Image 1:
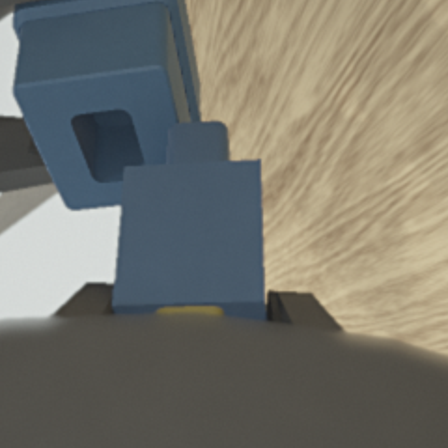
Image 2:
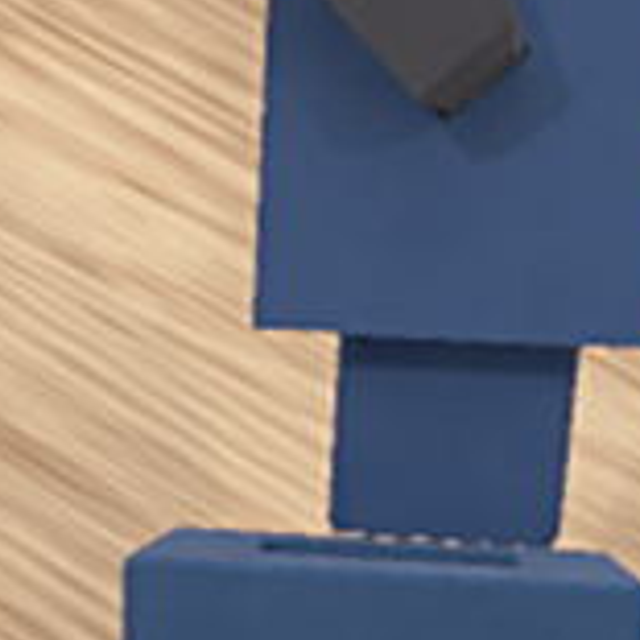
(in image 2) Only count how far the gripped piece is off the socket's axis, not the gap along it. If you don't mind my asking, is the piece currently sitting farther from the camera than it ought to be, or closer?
farther
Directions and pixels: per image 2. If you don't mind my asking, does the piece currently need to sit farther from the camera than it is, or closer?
closer
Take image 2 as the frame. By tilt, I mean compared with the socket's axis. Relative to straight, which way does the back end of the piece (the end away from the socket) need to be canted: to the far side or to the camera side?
Far side
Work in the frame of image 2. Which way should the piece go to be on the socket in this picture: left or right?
left
